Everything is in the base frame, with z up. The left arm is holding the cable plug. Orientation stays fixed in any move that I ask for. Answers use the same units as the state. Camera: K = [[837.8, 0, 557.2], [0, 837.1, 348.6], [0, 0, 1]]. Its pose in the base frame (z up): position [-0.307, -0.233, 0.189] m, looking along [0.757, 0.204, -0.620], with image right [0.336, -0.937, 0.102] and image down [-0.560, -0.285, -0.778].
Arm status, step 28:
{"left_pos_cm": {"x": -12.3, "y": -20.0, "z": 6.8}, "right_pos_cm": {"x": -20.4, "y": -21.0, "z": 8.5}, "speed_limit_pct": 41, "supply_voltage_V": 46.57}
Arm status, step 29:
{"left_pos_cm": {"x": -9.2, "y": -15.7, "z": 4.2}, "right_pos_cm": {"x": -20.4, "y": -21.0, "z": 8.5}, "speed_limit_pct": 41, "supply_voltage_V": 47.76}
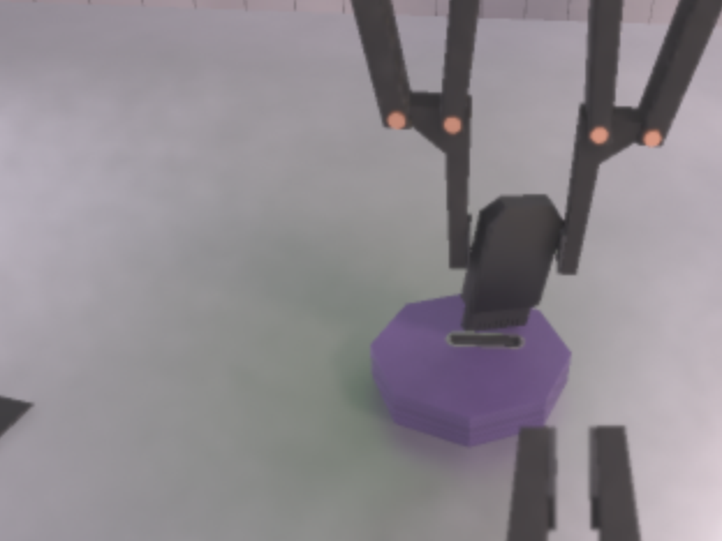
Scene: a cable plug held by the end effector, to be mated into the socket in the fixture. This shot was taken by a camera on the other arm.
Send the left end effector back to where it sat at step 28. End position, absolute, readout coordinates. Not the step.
{"x": -12.3, "y": -20.0, "z": 6.8}
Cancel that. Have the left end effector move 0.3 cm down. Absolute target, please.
{"x": -9.2, "y": -15.7, "z": 3.9}
